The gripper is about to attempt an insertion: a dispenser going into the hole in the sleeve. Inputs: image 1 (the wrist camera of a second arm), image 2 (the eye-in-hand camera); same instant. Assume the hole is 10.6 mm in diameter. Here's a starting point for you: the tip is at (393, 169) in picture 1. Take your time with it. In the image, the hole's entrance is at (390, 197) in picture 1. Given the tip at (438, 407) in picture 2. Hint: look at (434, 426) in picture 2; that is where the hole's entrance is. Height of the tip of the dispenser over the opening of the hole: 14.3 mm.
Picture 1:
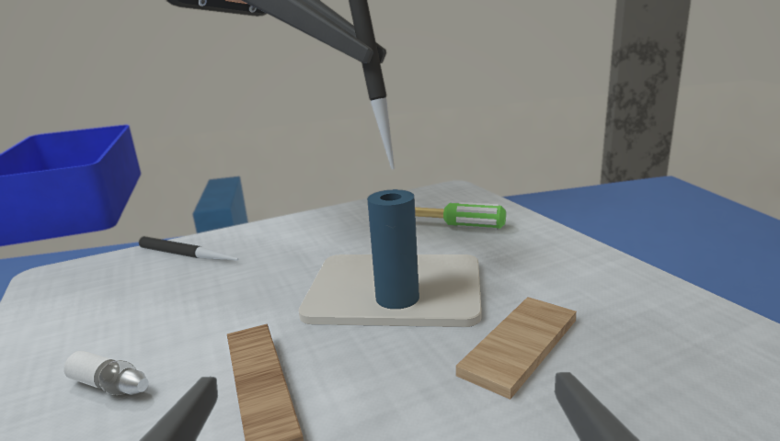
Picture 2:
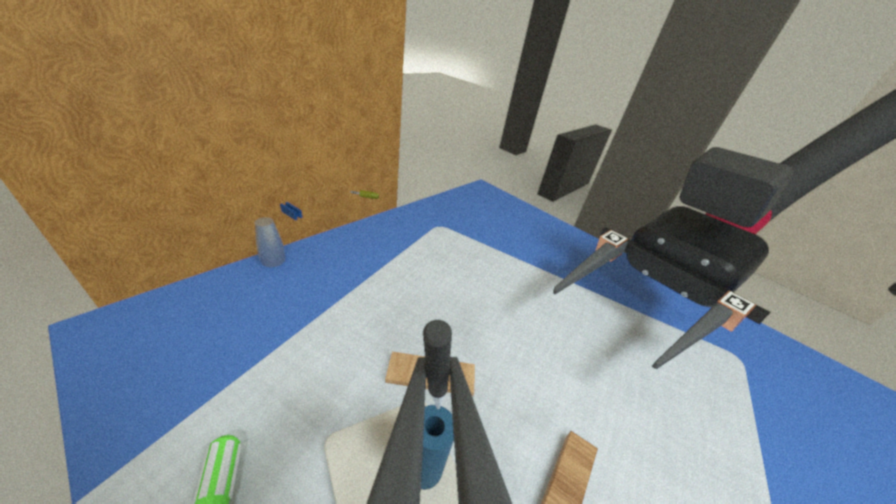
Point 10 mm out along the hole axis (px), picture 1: (389, 177)
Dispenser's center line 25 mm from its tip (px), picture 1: (382, 116)
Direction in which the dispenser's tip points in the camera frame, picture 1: [0.21, 0.97, 0.13]
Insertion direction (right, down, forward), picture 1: [0.06, 0.93, 0.37]
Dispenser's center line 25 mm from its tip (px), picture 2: (438, 393)
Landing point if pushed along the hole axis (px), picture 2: (434, 421)
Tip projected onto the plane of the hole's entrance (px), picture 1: (394, 197)
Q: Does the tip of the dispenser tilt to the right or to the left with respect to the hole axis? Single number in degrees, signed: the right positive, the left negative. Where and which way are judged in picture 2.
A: +3
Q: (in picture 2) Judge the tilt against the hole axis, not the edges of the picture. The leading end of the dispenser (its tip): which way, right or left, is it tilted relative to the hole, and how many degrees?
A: Right, 3°
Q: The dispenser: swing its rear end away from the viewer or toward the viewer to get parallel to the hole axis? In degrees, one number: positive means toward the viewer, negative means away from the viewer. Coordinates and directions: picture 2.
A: -16
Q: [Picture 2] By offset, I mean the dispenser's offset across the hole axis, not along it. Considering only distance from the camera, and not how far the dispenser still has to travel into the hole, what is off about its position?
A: It is too far from the camera
